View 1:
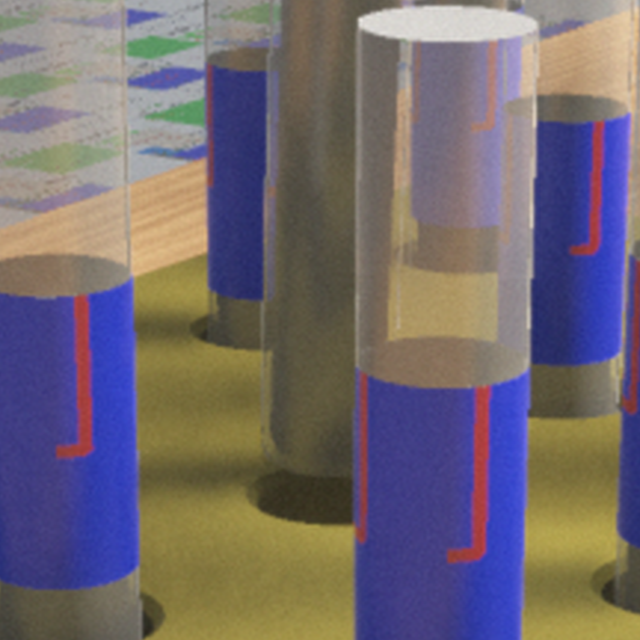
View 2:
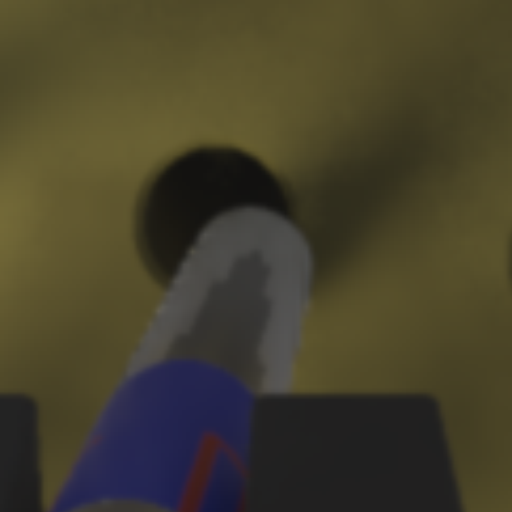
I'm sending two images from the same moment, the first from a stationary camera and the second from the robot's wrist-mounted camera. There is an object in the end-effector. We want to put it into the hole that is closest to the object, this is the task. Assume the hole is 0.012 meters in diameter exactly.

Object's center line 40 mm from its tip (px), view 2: (182, 456)
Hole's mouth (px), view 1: (336, 494)
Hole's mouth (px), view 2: (215, 222)
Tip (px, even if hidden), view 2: (251, 270)

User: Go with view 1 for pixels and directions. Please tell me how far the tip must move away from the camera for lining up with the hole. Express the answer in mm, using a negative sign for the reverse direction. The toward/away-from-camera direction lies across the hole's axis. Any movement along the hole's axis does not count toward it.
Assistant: -4

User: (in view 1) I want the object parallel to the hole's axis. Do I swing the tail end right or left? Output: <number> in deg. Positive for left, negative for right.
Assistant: 2

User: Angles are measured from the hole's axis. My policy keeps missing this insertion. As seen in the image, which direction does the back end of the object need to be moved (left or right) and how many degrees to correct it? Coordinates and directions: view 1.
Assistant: Left, 2 degrees
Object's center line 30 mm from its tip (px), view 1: (339, 67)
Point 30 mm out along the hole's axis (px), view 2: (182, 341)
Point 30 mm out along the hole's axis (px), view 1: (337, 98)
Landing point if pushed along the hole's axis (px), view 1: (325, 474)
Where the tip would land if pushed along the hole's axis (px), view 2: (252, 265)

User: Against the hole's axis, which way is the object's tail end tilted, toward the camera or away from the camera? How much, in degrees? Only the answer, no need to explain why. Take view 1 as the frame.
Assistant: Toward, 2 degrees

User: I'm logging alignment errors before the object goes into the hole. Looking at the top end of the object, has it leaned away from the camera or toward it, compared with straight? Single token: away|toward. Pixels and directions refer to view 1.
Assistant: toward
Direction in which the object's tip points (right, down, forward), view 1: [-0.04, 0.90, 0.43]
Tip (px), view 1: (325, 454)
